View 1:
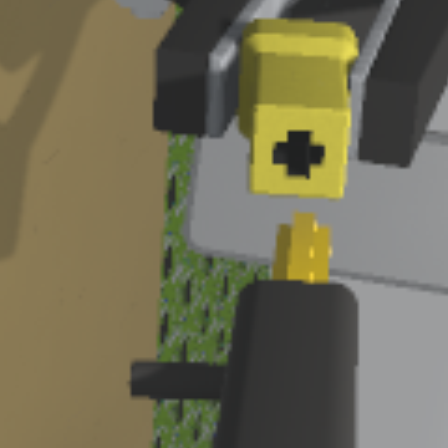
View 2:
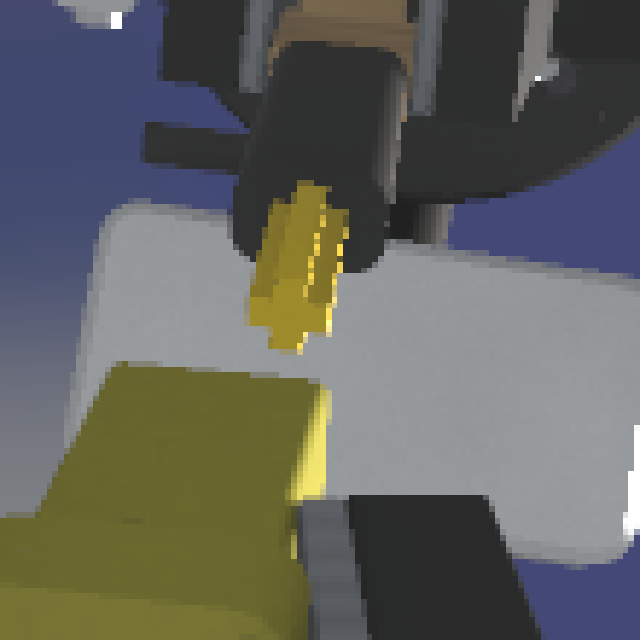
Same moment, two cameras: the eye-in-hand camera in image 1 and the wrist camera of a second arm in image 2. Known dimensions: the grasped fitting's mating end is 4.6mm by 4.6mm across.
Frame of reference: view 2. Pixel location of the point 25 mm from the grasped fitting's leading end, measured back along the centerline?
(322, 158)
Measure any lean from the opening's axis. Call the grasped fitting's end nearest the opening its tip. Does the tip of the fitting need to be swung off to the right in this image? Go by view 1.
No.
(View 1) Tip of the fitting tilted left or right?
Right
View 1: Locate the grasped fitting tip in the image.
(304, 234)
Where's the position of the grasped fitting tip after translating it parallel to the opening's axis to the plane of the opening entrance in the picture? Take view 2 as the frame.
(216, 516)
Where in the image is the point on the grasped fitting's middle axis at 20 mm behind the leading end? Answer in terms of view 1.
(293, 355)
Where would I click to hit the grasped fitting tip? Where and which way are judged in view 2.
(287, 315)
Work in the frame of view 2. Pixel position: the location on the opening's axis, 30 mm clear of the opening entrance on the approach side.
(306, 223)
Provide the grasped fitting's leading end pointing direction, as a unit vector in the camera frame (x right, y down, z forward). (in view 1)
[0.01, -0.52, 0.86]
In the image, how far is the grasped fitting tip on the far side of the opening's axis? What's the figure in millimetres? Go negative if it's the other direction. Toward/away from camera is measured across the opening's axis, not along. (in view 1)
-2.5
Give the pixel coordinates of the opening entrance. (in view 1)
(298, 154)
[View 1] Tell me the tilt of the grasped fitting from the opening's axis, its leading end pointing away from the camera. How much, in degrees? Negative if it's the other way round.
0.2
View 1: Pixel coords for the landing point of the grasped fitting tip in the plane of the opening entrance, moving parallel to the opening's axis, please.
(301, 131)
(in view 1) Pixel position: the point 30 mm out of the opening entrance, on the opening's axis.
(302, 301)
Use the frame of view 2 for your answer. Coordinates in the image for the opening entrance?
(216, 466)
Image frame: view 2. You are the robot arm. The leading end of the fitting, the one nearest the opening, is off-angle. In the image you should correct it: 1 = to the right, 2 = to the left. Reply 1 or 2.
2
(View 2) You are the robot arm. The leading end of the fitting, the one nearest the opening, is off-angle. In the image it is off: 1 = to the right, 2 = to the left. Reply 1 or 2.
1
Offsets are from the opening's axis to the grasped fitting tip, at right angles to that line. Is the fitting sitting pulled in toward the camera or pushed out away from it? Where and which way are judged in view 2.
Pushed out away from the camera, 2.4 mm.
